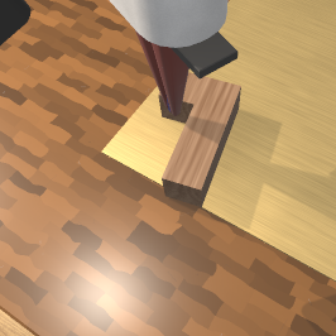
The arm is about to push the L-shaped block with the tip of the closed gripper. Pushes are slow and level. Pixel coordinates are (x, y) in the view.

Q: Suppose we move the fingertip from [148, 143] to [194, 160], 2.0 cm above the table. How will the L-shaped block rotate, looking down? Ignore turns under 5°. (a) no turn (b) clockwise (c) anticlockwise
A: c

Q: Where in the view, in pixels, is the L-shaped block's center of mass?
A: [199, 129]

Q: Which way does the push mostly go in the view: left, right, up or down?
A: right
